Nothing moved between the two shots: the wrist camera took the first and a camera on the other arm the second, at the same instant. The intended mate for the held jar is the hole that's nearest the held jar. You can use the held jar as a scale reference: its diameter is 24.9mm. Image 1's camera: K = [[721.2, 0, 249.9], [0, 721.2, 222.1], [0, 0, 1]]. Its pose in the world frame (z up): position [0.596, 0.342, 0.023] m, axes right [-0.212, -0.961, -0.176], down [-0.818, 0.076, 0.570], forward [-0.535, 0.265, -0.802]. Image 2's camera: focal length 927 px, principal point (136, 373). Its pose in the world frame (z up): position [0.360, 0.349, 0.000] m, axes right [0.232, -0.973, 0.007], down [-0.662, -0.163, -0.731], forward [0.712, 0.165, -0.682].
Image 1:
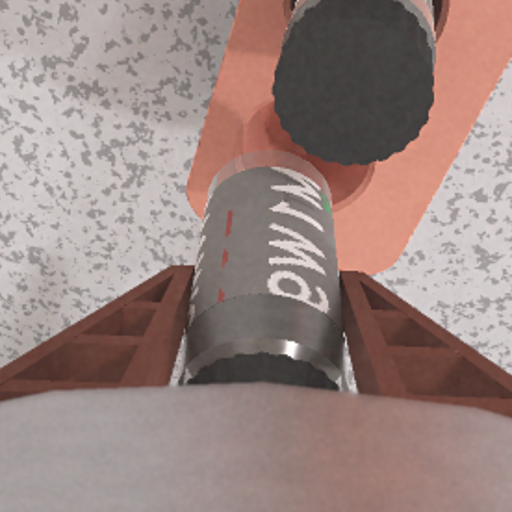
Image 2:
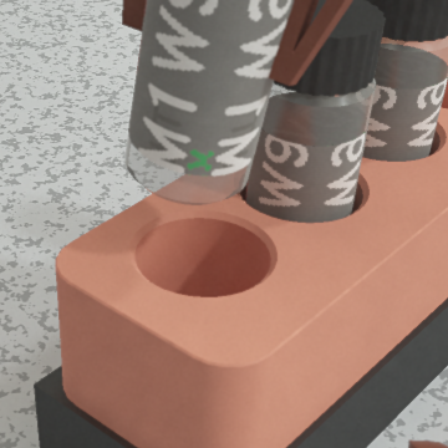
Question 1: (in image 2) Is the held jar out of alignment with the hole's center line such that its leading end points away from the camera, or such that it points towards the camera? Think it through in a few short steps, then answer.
Leading end at (185, 173)
30 mm back along its center line: (213, 31)
If it were straight, that would be at (192, 25)
The difference has a component of 3.4 px towards the camera
At about 2.31 px/mm, that's 3.4 / 2.31 = 1.5 mm
Its rear end leans asin(1.5 / 30) = 3° that way, so its leading end points away from the camera
So: away
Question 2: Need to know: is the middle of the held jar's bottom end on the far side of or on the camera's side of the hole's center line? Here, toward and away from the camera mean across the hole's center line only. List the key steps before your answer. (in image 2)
Image 2: leading end at (185, 173), hole at (203, 251)
Image 1: leading end at (269, 198), hole at (303, 157)
Let g be the gap along the axis, d the offset away from image 2's camera, and s the offset to the right in image 2
s ≈ -4.6 mm
In image 2 it looks 15.2 mm out along the axis: 0.82 g + 0.58 d + 0.01 s = 15.2
In image 1 it looks 9.6 mm out along the axis: 0.51 g - 0.74 d - 0.44 s = 9.6
Solving: g = 17.4 mm, d = 1.7 mm
So: far side
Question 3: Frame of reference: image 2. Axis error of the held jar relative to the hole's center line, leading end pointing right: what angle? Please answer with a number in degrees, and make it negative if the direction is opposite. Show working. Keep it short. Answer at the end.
Leading end at (185, 173)
30 mm back along its center line: (213, 31)
If it were straight, that would be at (192, 25)
The difference has a component of 21.5 px right
At about 5.64 px/mm, that's 21.5 / 5.64 = 3.8 mm
Its rear end leans asin(3.8 / 30) = 7° that way, so its leading end points left
So: -7
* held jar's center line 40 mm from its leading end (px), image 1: (264, 339)
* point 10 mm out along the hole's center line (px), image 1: (298, 181)
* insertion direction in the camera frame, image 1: [0.18, -0.57, 0.80]
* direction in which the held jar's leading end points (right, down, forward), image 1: [0.04, -0.58, 0.81]
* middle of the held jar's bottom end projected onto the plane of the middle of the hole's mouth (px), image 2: (181, 245)
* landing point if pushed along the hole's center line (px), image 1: (281, 156)
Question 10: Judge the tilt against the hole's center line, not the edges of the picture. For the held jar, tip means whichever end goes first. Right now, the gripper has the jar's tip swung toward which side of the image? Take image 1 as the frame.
Left
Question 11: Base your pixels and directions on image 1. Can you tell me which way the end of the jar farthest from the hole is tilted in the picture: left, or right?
Right
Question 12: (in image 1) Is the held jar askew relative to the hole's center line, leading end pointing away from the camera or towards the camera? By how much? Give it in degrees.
away, 1°
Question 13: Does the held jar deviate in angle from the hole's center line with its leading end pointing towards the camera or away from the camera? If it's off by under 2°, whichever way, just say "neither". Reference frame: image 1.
neither
